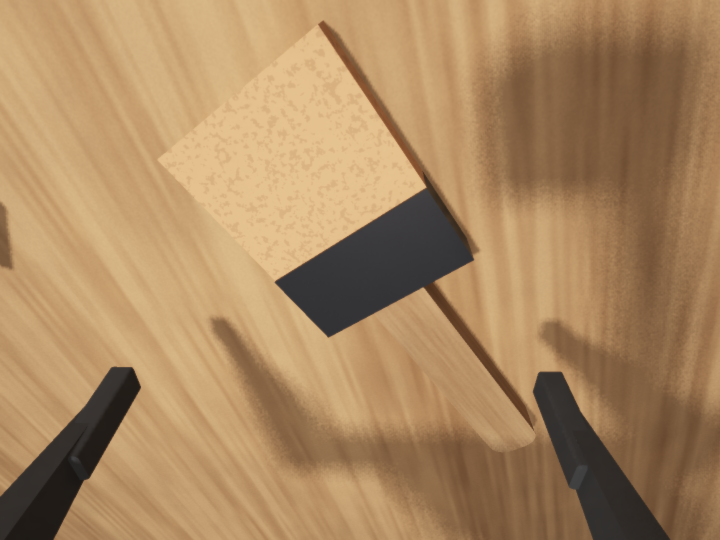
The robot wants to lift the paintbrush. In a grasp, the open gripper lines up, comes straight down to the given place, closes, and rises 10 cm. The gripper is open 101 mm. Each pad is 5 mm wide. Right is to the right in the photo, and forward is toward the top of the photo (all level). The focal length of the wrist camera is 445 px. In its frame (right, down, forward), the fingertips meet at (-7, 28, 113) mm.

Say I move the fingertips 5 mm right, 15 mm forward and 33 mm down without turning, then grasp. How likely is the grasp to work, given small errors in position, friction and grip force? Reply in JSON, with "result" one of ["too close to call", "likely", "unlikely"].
{"result": "likely"}

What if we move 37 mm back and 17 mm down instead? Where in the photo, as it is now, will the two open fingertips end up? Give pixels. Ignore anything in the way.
(191, 416) and (494, 421)

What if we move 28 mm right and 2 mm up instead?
(245, 386) and (654, 390)
